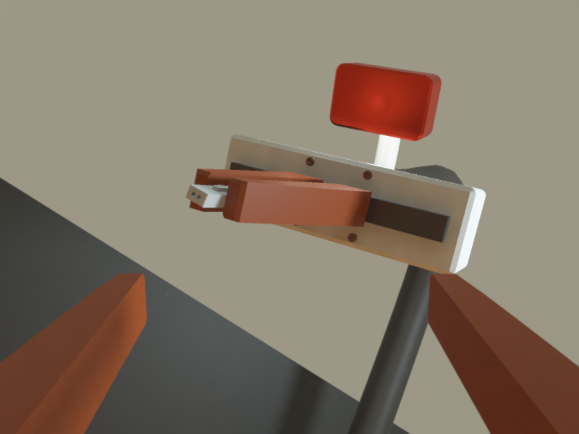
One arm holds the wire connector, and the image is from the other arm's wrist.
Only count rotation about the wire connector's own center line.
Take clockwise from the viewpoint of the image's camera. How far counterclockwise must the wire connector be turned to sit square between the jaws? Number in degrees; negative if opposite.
12
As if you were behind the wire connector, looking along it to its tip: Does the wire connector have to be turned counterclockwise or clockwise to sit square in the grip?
clockwise
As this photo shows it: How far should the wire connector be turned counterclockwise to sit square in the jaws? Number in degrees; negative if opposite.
12
